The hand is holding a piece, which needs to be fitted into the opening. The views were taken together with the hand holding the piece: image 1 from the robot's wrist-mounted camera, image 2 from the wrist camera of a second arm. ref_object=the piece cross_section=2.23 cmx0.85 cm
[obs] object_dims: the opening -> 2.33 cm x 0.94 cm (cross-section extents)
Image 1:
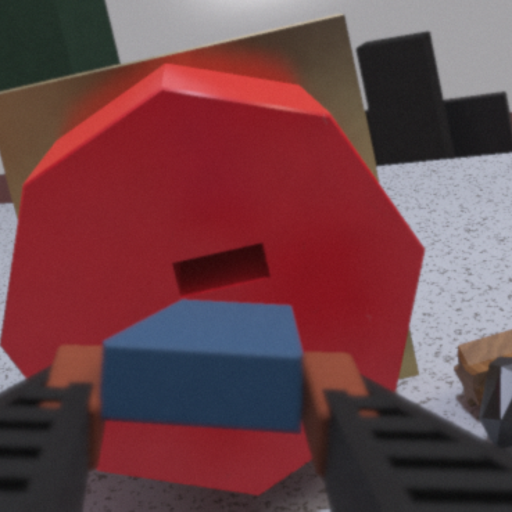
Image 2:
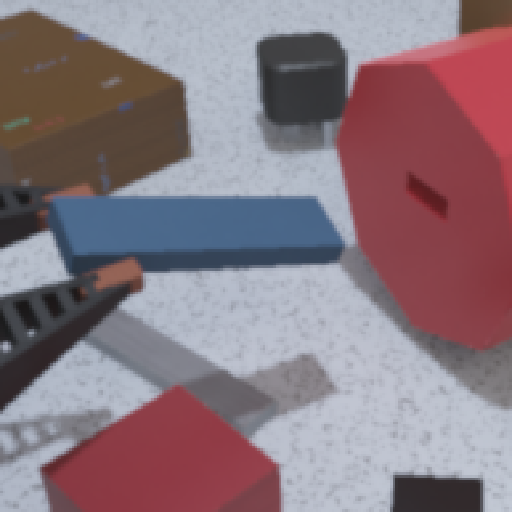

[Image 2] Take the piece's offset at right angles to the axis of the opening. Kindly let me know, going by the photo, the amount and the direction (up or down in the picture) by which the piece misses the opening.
Up, 1 mm
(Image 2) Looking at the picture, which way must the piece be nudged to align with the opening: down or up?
Down
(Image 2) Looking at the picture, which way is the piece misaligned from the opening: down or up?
Up
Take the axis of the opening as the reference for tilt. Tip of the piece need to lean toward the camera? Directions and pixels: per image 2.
Yes
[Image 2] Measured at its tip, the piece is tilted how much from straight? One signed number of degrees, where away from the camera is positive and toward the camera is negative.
+10.1°
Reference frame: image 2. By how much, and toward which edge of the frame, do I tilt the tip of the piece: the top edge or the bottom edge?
15.5° toward the top edge
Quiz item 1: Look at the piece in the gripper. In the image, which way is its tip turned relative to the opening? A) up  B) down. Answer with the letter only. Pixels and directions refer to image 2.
B
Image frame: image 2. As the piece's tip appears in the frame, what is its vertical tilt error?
Tip tilted down
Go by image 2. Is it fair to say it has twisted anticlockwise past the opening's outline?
No
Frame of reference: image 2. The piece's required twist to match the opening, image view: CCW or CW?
CCW
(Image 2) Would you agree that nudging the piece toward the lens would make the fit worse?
Yes
